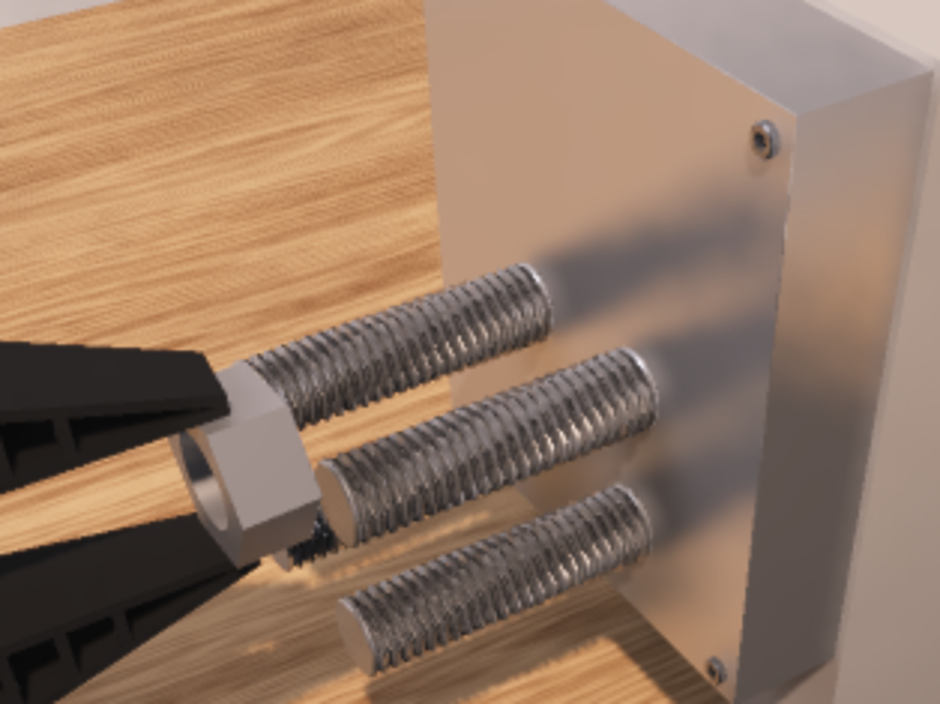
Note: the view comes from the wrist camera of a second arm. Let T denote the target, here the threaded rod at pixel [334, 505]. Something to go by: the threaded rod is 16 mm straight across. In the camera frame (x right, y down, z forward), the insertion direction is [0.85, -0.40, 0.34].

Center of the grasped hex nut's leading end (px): [281, 450]
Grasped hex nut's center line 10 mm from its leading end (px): [224, 472]
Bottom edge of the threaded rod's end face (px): [351, 546]
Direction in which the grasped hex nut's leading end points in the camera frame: [0.85, -0.41, 0.34]
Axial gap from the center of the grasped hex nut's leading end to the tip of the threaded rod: 7 mm
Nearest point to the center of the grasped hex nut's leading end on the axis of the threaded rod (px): [297, 520]
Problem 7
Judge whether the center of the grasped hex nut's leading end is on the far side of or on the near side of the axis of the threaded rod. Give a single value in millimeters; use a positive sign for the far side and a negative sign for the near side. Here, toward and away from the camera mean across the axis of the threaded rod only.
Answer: -6
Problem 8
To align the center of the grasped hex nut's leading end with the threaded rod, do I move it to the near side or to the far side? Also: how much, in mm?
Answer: Far side, 6 mm
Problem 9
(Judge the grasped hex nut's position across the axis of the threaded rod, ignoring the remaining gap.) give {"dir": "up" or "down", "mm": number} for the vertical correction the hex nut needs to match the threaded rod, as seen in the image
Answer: {"dir": "down", "mm": 11}
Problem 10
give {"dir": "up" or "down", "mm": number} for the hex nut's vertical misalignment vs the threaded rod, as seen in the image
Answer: {"dir": "up", "mm": 11}
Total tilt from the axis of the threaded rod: 1 degree
